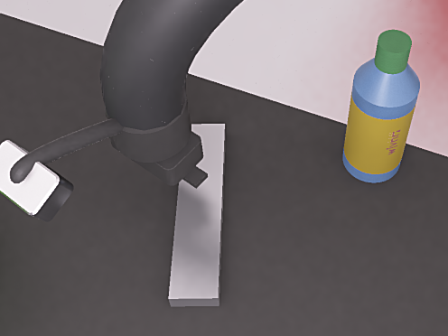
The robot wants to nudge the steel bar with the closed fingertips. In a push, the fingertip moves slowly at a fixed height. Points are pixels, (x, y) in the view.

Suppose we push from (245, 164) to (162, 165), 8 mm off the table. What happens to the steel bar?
It slides, and turns counterclockwise by about 35° (seen from above).
